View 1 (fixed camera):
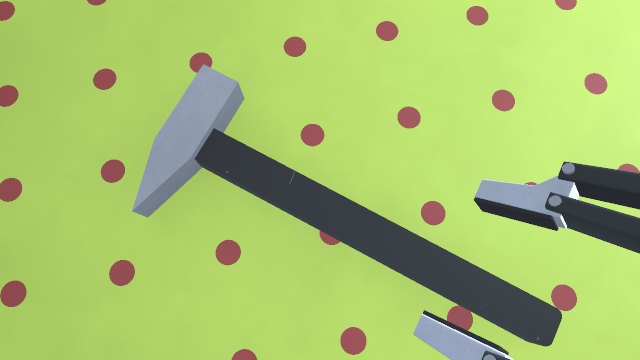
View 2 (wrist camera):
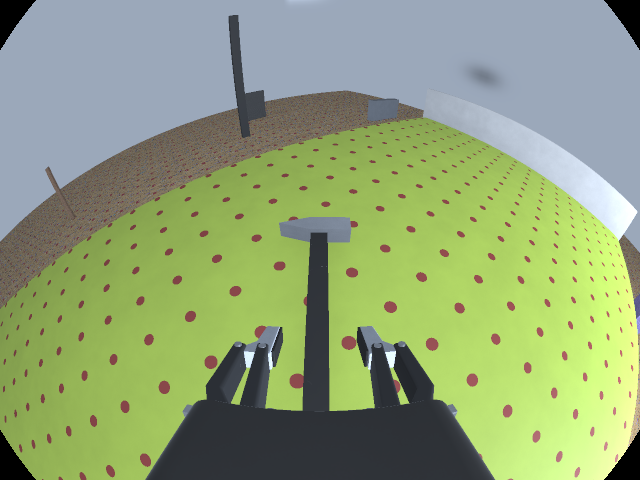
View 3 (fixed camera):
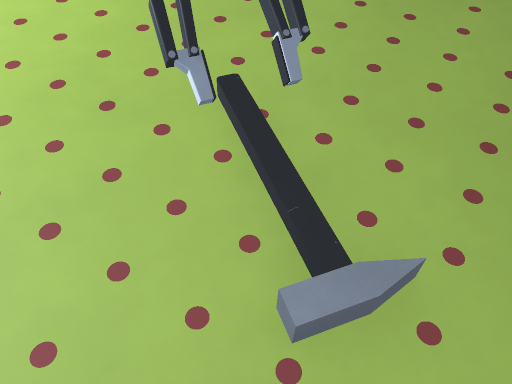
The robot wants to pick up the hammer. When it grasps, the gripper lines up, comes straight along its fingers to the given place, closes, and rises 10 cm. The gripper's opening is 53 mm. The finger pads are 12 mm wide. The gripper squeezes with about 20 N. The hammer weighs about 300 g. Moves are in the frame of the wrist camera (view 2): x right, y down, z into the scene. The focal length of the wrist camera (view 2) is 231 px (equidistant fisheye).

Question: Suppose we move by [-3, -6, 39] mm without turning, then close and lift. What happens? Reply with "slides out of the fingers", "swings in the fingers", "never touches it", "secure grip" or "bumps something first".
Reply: never touches it

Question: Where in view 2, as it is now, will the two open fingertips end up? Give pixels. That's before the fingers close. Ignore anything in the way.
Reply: [286, 310] and [347, 310]

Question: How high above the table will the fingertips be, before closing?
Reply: 22 mm

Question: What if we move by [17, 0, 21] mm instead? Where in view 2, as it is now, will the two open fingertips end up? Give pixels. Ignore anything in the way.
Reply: [307, 324] and [372, 322]

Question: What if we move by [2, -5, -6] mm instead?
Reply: [284, 330] and [361, 330]

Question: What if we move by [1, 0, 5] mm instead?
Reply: [284, 331] and [356, 331]
